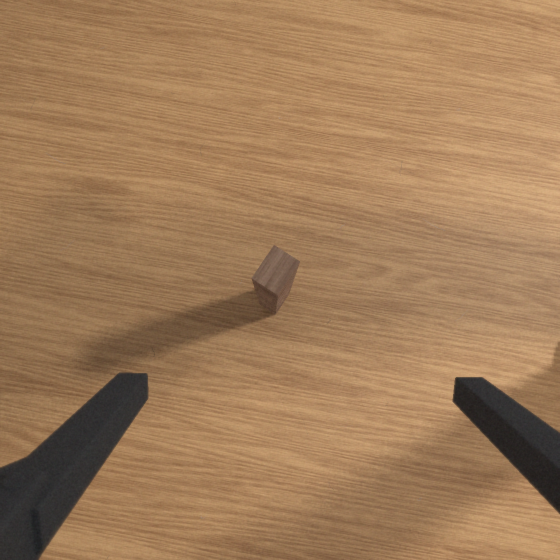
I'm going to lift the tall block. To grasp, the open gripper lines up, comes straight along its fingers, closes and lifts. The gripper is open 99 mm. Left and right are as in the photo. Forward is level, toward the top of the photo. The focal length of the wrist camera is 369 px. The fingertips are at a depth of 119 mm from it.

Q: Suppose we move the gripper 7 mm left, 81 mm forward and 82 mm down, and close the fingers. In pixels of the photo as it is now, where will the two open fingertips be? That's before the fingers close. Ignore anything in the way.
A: (191, 225) and (362, 228)

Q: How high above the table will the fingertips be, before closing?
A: 113 mm

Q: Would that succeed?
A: No.
